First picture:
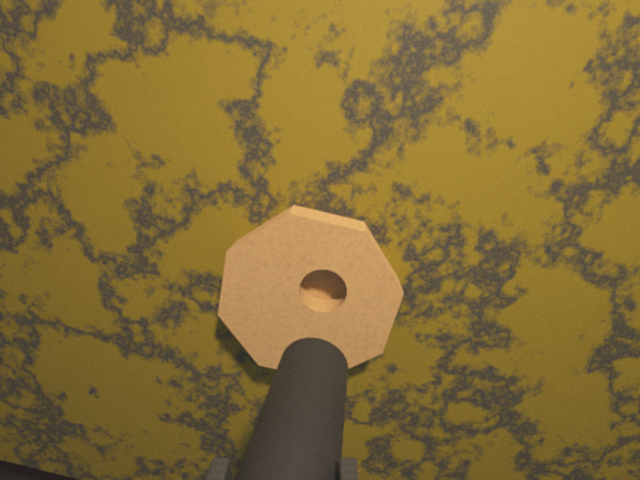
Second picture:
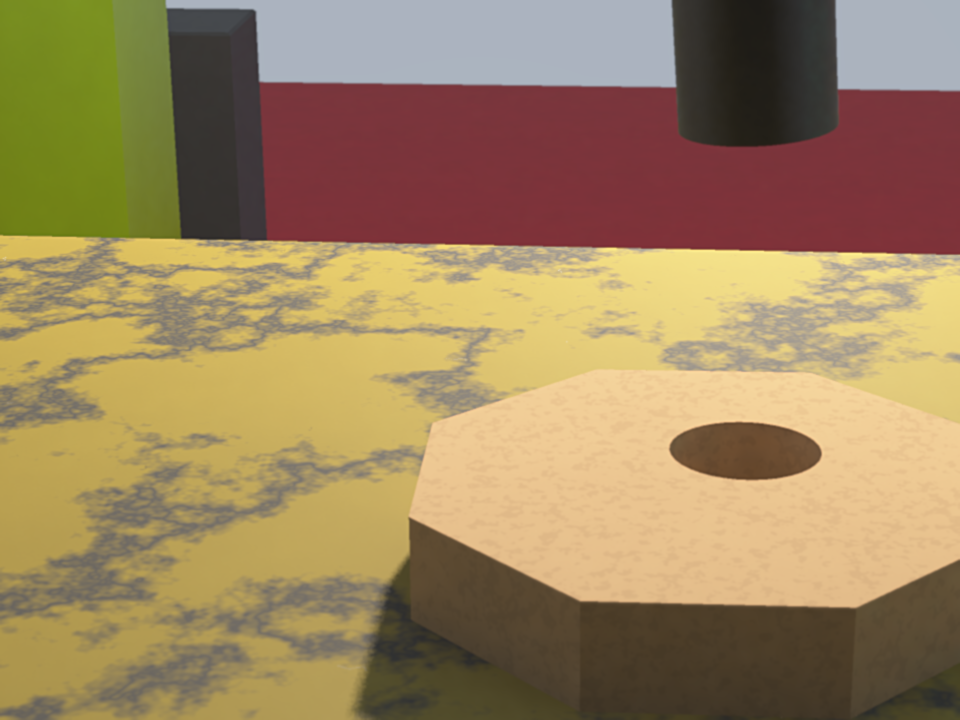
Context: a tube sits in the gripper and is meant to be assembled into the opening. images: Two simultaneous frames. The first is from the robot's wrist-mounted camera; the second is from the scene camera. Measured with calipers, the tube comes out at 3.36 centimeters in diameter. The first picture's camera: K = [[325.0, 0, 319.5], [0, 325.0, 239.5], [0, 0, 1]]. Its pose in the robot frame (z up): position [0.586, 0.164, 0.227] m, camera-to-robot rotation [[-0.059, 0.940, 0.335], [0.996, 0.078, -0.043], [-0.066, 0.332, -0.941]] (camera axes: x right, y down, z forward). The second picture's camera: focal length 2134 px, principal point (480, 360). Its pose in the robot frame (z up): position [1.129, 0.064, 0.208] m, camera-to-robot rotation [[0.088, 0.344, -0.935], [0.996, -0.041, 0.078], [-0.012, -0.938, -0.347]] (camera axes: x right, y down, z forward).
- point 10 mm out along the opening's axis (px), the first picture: (322, 298)
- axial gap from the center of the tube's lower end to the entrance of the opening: 74 mm
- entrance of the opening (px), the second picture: (745, 450)
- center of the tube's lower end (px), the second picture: (758, 126)
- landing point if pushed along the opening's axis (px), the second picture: (746, 452)
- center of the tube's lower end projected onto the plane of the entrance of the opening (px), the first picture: (322, 293)
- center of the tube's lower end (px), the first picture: (314, 366)

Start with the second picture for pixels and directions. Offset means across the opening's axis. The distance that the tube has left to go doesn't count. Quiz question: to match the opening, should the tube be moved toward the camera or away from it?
Away from it

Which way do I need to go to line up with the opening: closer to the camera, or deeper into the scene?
Deeper into the scene.
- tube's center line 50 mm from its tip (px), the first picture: (292, 465)
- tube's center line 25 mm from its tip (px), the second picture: (753, 8)
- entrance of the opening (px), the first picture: (323, 291)

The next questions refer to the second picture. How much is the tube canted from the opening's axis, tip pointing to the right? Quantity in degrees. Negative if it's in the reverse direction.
4.1

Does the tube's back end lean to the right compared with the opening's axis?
no
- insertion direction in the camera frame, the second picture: [0.01, 0.94, 0.35]

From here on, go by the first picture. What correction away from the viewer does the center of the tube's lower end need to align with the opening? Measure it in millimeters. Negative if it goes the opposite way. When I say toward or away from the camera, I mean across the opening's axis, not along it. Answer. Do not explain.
-2

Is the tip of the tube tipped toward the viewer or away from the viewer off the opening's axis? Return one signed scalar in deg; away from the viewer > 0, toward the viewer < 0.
0.6
